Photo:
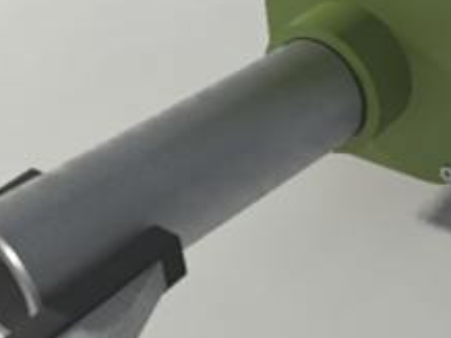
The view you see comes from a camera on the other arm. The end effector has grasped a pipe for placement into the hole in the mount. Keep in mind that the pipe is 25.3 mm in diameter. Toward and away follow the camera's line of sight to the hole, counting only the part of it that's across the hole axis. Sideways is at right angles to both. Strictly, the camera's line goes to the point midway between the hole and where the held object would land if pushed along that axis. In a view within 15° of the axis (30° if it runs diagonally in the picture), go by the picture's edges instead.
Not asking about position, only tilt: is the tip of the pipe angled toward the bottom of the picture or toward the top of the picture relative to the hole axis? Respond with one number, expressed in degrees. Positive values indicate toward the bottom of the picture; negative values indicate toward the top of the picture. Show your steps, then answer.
Tip at (316, 93)
50 mm back along its center line: (149, 193)
If it were straight, that would be at (159, 211)
The difference has a component of 20.5 px toward the top of the picture
At about 5.28 px/mm, that's 20.5 / 5.28 = 3.9 mm
Its tail end leans asin(3.9 / 50) = 4° that way, so its tip points toward the bottom of the picture
Answer: +4
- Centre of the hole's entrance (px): (319, 91)
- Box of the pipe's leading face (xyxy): [274, 39, 361, 144]
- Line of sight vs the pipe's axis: 47°
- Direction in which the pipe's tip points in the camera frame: [0.63, -0.44, 0.64]
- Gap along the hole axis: 1.2 mm
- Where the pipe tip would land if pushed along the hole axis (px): (319, 91)
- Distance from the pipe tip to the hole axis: 0.0 mm
